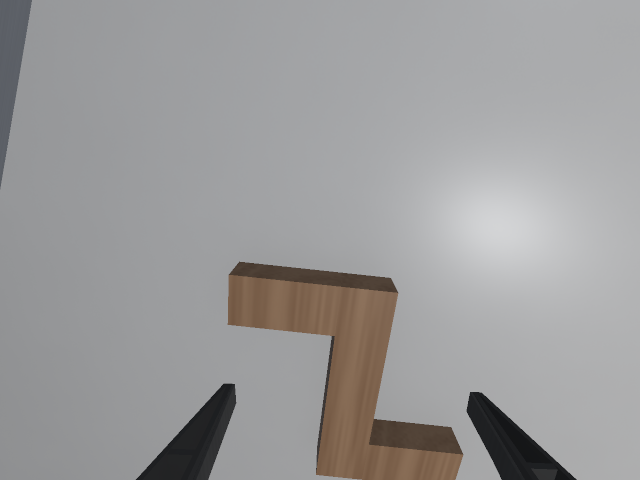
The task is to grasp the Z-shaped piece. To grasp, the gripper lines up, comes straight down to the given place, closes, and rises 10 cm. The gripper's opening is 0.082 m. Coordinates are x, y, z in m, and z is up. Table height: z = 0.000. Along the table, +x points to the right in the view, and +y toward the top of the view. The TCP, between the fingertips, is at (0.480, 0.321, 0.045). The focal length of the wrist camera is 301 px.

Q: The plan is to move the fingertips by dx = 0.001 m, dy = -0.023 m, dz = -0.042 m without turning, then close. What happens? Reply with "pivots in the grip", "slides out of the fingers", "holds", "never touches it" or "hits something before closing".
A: holds

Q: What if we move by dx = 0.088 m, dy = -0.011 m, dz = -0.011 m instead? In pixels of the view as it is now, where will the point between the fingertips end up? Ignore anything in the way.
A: (573, 402)

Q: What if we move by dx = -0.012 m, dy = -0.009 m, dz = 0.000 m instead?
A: (317, 416)

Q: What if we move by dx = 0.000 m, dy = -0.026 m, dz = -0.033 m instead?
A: (344, 387)

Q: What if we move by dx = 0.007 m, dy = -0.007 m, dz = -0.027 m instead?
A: (362, 363)

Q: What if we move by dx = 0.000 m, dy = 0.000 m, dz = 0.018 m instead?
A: (355, 443)

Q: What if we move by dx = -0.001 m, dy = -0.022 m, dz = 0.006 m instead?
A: (348, 461)

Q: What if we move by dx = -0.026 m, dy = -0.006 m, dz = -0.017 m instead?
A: (284, 376)
